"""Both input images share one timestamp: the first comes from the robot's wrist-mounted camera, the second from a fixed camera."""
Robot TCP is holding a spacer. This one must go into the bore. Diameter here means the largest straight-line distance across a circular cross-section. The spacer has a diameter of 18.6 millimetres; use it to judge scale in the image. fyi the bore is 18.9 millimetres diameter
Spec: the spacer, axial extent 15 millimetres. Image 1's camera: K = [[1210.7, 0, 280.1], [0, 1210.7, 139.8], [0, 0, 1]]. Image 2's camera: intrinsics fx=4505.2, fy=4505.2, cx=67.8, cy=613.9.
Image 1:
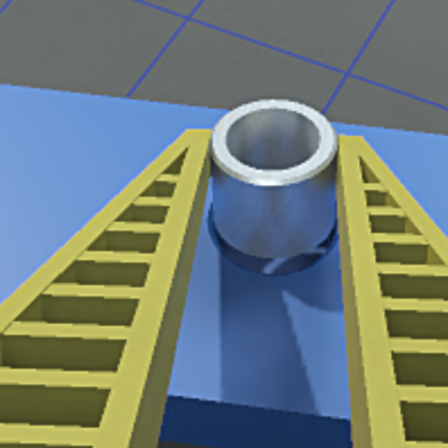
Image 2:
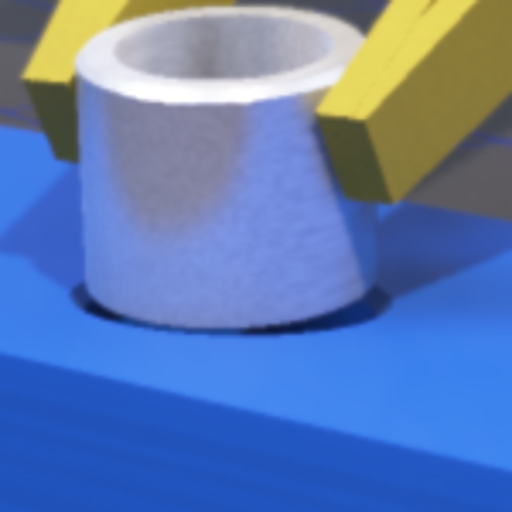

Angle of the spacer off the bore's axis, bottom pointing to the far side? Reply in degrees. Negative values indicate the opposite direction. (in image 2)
+7

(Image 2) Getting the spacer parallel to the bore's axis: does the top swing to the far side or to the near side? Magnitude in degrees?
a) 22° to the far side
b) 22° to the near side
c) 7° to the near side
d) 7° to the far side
d

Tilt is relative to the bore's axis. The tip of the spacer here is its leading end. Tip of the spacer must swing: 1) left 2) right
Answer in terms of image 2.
1

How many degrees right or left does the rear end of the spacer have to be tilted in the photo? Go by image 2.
3° right.
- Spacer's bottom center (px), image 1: (274, 213)
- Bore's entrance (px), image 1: (274, 219)
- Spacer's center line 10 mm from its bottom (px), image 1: (273, 165)
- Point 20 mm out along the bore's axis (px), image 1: (275, 133)
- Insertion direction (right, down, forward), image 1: [-0.01, 0.65, 0.76]
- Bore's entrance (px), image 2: (230, 298)
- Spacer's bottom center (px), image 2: (231, 276)
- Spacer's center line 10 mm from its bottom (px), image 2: (226, 126)
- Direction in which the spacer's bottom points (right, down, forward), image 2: [0.05, 0.91, 0.41]
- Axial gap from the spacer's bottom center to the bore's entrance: 1.5 mm
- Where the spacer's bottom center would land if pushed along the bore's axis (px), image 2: (231, 298)
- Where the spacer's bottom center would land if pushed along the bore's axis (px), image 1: (274, 219)
